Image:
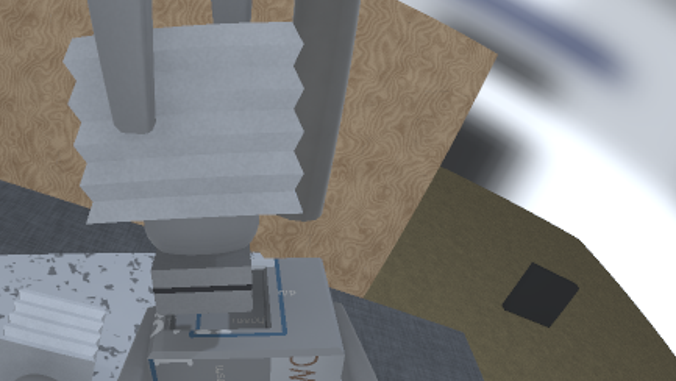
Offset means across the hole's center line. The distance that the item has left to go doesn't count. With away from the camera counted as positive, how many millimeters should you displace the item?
5 mm

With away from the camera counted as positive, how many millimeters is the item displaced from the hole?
-5 mm

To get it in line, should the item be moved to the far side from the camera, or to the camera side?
To the far side from the camera, 5 mm.

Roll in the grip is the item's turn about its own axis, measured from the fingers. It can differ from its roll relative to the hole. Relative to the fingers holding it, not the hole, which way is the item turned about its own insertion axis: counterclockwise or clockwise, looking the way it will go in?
Counterclockwise

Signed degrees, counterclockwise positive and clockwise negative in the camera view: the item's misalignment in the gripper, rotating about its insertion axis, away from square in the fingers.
22°

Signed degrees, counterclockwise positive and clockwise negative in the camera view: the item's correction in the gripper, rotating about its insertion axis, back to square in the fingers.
-22°

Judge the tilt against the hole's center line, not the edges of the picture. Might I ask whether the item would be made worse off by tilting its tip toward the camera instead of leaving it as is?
Yes

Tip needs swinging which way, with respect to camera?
Away from the camera.

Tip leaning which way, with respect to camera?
Toward the camera.

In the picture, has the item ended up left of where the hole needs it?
Yes

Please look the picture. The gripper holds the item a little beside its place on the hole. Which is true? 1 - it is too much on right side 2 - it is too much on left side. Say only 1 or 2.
2

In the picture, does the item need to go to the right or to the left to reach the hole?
It needs to go to the right.
